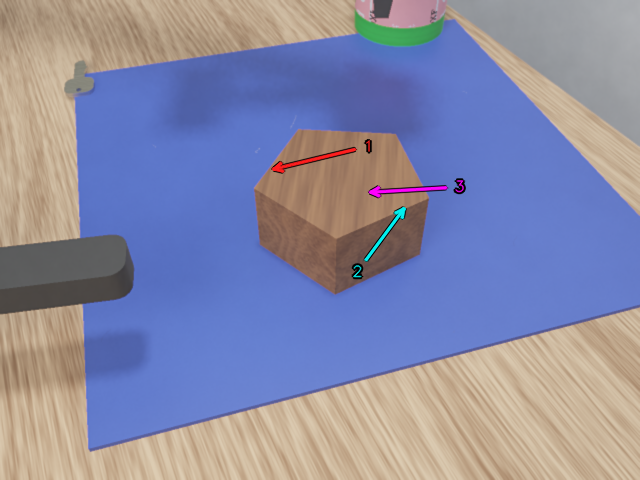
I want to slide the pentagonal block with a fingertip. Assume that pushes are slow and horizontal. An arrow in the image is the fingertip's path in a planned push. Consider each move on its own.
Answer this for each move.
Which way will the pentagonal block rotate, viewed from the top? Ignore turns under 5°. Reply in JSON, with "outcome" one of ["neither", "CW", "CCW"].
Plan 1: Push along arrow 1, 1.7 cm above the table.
{"outcome": "CCW"}
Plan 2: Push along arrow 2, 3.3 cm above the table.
{"outcome": "CCW"}
